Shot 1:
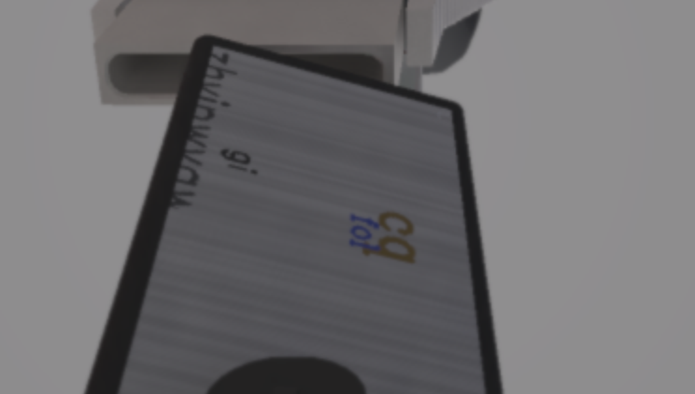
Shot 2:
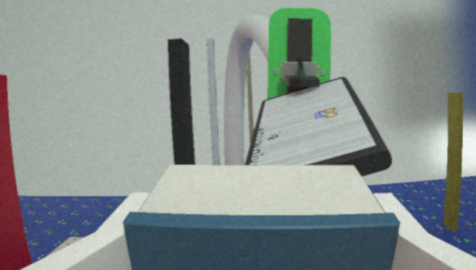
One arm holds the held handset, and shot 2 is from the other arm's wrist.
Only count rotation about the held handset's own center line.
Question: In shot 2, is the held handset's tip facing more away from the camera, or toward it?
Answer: toward
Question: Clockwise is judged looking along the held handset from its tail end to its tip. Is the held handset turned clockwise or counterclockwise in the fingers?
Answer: clockwise
